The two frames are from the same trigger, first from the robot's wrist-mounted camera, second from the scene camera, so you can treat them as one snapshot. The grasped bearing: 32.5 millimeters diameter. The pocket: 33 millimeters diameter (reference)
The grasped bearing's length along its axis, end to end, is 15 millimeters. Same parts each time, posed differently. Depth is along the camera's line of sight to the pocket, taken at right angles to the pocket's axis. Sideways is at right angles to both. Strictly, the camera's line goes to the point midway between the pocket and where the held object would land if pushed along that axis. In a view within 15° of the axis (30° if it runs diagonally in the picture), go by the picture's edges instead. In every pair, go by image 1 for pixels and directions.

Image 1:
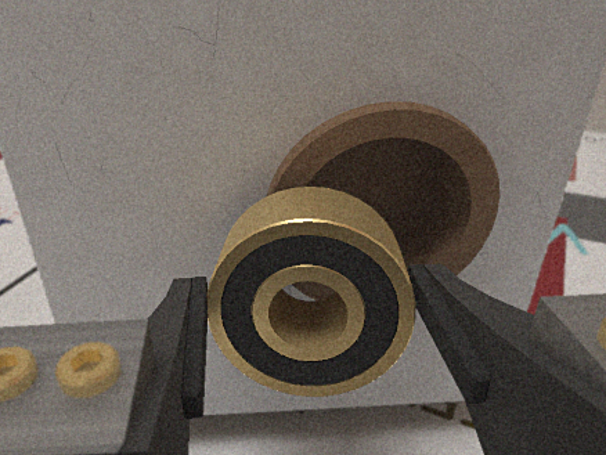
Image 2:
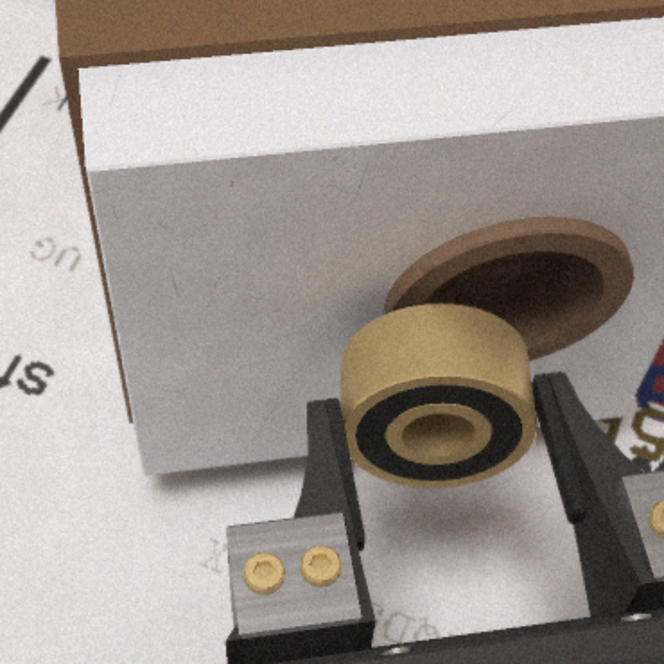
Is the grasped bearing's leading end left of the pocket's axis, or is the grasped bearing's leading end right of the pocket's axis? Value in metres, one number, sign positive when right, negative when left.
-0.0154
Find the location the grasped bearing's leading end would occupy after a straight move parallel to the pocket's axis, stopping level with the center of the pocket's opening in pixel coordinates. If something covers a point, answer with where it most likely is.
[304, 252]

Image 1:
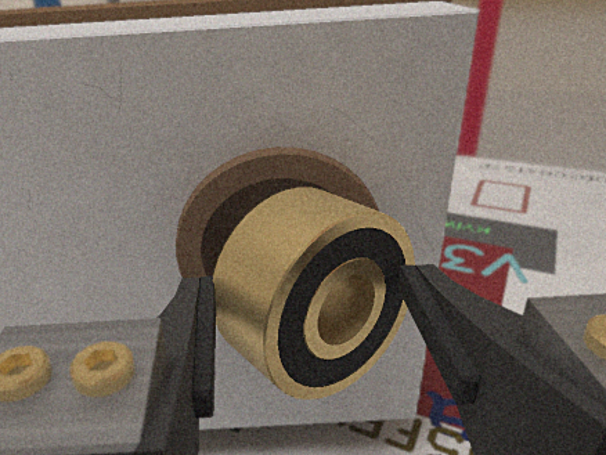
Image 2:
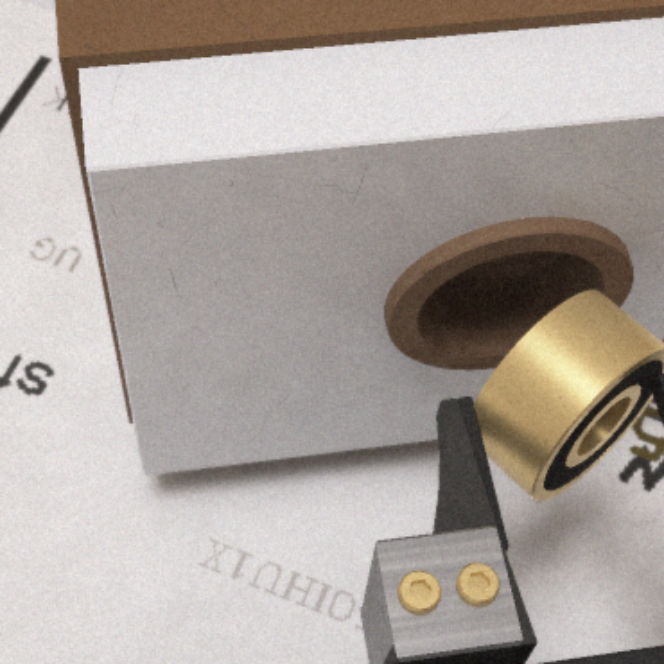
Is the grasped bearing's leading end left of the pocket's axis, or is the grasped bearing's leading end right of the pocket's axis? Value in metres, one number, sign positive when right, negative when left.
0.0008
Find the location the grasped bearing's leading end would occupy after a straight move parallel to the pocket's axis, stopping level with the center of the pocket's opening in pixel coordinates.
[280, 236]

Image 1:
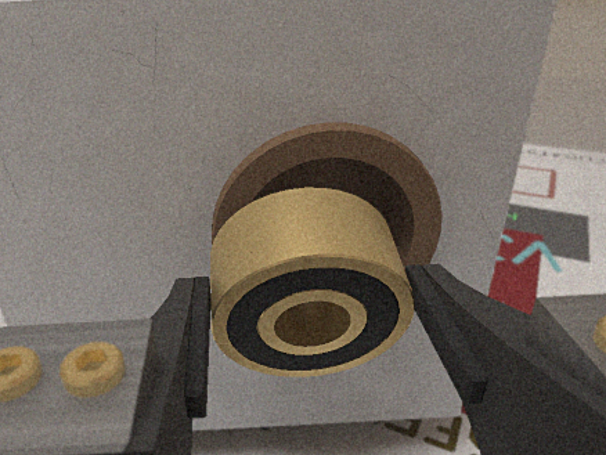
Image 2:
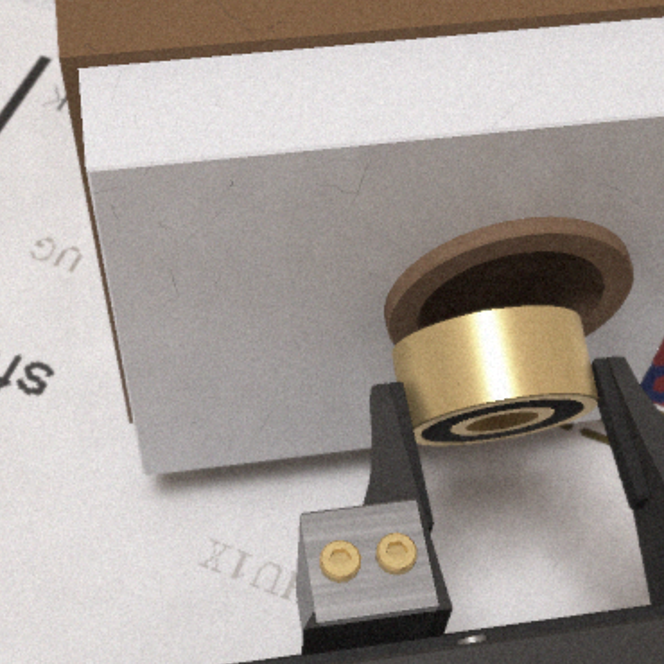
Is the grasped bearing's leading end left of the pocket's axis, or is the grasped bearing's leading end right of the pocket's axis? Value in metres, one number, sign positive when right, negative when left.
-0.0056
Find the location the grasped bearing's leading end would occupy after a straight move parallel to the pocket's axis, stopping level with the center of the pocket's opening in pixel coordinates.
[296, 242]

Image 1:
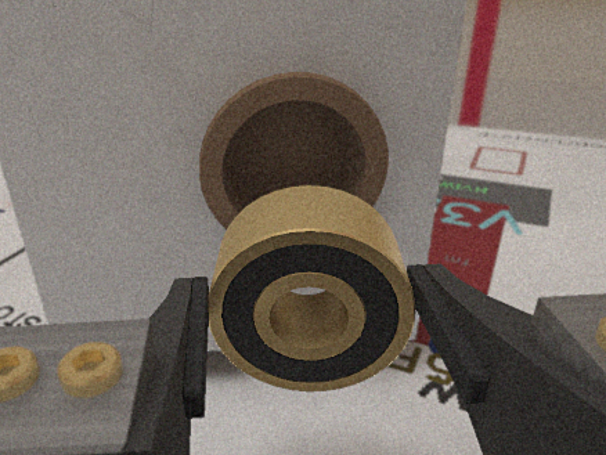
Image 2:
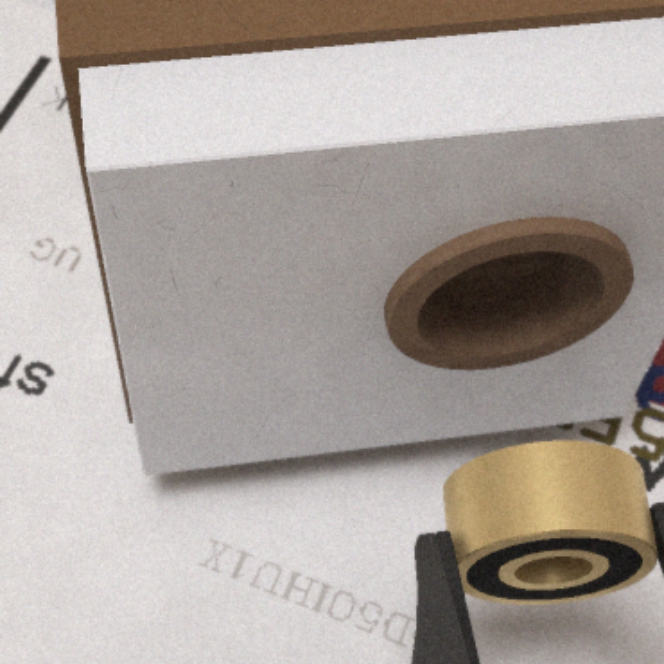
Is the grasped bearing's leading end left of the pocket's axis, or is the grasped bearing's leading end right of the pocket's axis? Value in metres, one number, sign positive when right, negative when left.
-0.0026
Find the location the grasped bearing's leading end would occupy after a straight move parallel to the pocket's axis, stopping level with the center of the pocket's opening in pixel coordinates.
[288, 194]

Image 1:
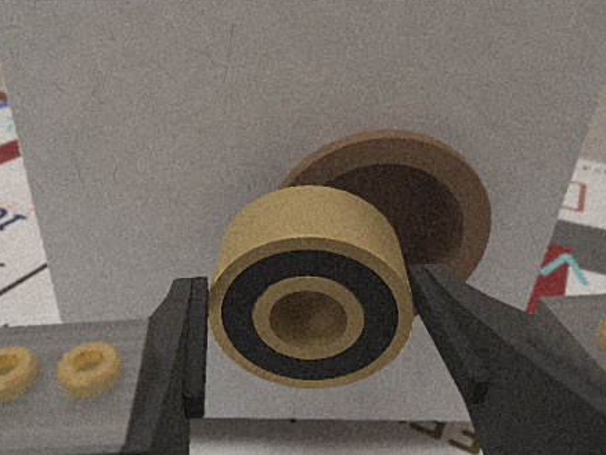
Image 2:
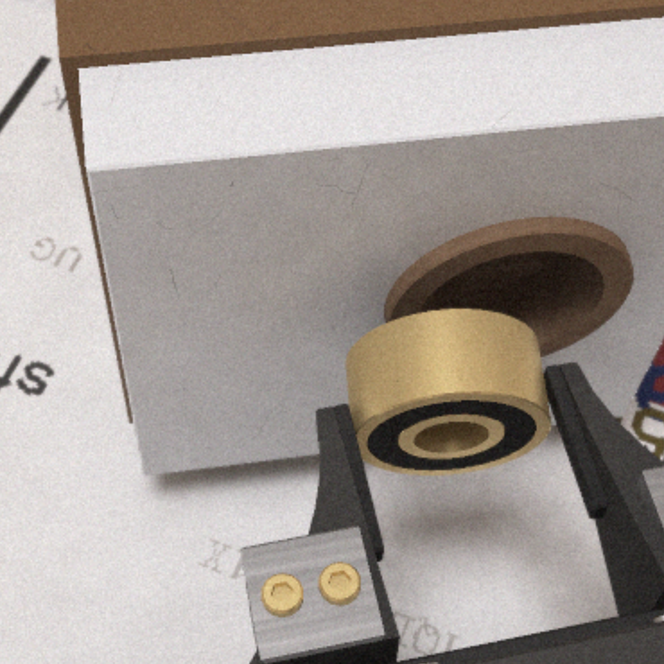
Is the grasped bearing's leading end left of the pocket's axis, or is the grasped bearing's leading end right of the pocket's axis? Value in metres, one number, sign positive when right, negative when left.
-0.0133
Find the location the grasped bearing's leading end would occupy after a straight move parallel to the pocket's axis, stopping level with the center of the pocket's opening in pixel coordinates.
[304, 240]

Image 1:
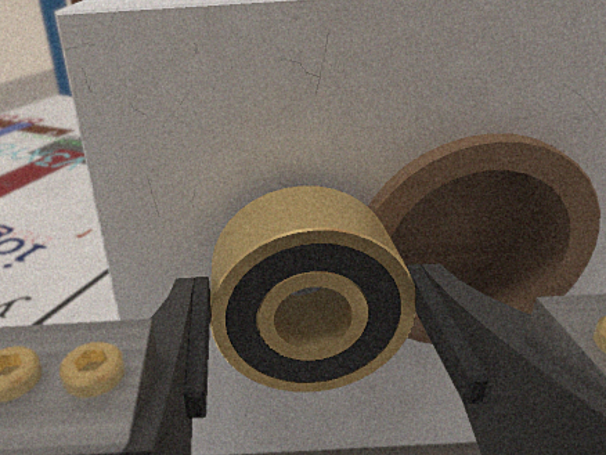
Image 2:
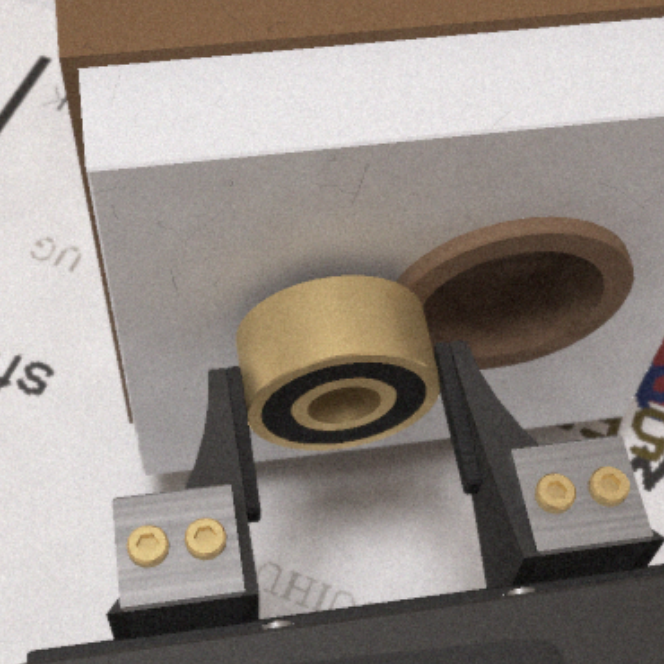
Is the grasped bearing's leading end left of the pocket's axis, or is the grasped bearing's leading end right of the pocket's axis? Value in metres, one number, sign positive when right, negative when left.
-0.0285
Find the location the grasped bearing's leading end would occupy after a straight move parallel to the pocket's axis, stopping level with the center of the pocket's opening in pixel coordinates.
[300, 267]
